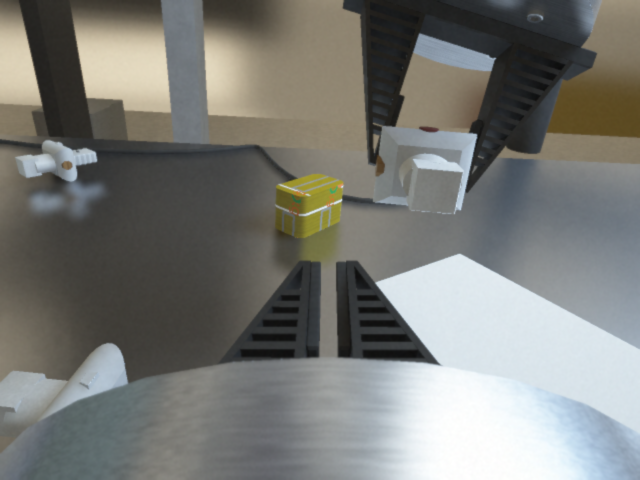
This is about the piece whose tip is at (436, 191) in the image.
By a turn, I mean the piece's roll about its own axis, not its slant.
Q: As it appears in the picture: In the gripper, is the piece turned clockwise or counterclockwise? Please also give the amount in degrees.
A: Counterclockwise, 12°
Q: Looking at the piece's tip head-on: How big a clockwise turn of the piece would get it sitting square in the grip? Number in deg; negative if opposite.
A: 12
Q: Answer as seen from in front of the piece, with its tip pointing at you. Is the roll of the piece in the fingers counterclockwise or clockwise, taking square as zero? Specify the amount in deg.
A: Counterclockwise, 12°
